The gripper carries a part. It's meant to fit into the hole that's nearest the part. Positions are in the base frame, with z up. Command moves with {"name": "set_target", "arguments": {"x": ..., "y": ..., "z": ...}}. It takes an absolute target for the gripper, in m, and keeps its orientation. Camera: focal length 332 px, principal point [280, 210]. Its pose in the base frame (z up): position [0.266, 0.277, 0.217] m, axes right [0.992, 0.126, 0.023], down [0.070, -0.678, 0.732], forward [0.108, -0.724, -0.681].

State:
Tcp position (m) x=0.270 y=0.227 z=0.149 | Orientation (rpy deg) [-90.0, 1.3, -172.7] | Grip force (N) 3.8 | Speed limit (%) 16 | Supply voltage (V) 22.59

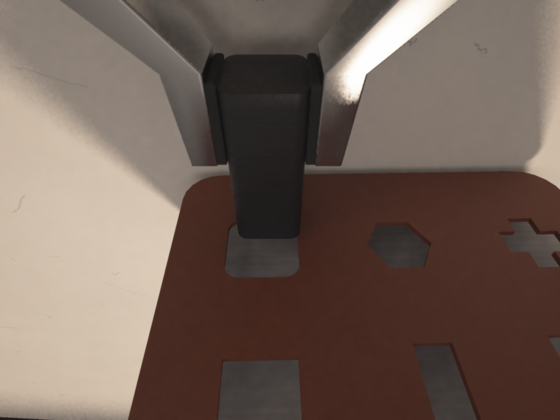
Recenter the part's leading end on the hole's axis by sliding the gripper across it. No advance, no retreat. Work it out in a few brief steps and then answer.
Now at x=0.270 y=0.227 z=0.149
Move by x=-0.002 y=0.000 z=0.010
x: 0.270 - 0.002 = 0.268
y: 0.227 + 0.000 = 0.227
z: 0.149 + 0.010 = 0.159
=> {"name": "set_target", "arguments": {"x": 0.268, "y": 0.227, "z": 0.159}}
